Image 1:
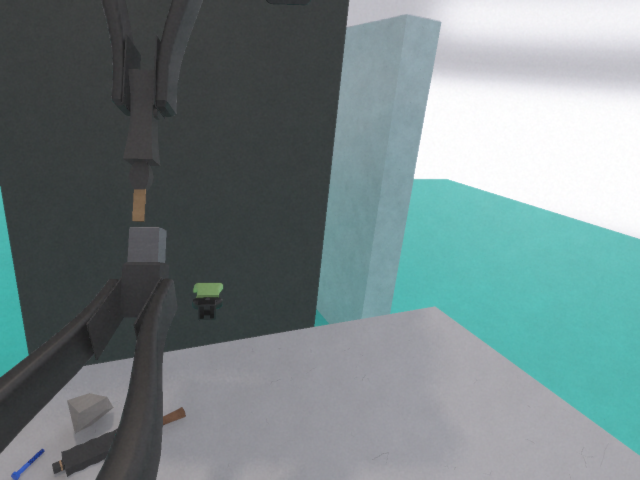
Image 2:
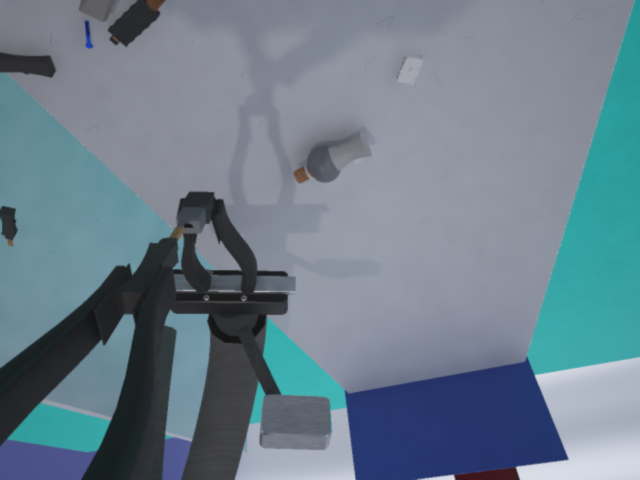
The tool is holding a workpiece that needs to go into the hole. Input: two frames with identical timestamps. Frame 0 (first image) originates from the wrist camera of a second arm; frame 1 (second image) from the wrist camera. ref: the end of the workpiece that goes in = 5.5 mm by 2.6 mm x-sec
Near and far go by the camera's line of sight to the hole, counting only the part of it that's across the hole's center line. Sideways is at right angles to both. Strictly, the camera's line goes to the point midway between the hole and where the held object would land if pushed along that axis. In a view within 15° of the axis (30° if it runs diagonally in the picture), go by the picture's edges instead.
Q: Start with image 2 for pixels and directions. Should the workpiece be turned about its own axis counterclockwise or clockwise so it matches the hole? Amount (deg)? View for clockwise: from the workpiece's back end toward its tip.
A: 0 degrees
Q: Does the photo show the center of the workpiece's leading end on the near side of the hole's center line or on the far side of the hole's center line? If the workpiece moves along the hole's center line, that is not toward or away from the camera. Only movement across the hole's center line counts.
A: far side
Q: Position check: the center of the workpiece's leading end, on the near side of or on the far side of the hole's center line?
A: far side
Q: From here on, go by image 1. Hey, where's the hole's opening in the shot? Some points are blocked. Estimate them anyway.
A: [148, 228]
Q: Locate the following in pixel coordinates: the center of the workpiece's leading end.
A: [139, 221]
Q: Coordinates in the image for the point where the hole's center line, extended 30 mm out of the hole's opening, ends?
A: [151, 166]
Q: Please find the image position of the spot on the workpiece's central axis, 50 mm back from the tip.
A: [144, 119]
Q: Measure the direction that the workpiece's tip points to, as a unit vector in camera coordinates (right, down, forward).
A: [0.00, 0.99, -0.12]
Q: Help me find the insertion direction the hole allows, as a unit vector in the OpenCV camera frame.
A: [0.00, 0.99, -0.12]
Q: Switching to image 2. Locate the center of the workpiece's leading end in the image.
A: [179, 228]
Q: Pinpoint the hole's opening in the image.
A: [188, 225]
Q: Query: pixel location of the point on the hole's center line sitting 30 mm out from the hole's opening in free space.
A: [174, 250]
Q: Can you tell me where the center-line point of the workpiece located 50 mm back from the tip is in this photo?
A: [150, 274]
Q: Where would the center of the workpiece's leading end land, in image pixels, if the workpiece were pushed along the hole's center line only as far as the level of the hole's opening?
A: [180, 226]
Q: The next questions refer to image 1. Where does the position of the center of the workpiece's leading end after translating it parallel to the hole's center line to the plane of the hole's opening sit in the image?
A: [138, 228]
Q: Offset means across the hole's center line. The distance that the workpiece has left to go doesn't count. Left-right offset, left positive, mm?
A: 4.2 mm
